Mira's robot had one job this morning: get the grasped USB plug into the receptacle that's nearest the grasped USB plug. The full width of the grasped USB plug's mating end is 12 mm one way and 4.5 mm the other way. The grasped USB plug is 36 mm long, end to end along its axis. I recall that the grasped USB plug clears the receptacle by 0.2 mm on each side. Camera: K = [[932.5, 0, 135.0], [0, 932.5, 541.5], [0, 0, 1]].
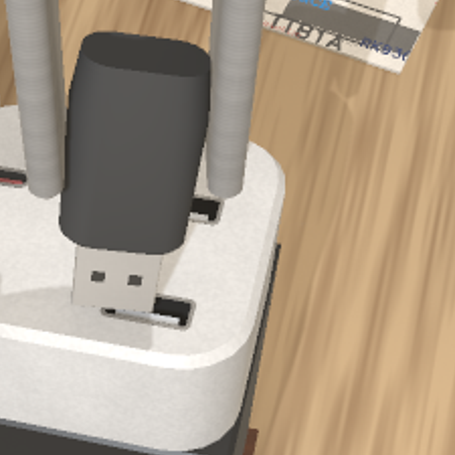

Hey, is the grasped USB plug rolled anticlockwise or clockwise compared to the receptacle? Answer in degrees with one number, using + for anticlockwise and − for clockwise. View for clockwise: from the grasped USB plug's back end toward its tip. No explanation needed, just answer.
13

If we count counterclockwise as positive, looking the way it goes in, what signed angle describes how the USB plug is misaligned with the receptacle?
13°

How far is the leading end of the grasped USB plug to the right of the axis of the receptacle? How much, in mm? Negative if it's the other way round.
-5

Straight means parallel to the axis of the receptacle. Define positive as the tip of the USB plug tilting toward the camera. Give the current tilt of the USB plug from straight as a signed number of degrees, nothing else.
7

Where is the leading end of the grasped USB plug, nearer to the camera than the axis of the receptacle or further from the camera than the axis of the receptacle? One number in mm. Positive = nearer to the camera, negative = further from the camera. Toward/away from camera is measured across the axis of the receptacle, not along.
-1

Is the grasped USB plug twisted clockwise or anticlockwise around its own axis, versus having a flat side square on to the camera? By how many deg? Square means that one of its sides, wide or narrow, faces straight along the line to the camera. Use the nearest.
5 degrees anticlockwise
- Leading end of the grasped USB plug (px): x=112, y=299
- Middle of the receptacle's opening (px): x=148, y=307
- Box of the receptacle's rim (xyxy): [104, 288, 192, 327]
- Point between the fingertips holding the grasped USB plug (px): x=135, y=160
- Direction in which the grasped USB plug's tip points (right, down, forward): [-0.13, 0.59, 0.80]
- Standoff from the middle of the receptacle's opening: 1 mm
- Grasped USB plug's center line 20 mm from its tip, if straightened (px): x=108, y=190
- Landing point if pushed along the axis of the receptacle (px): x=112, y=305
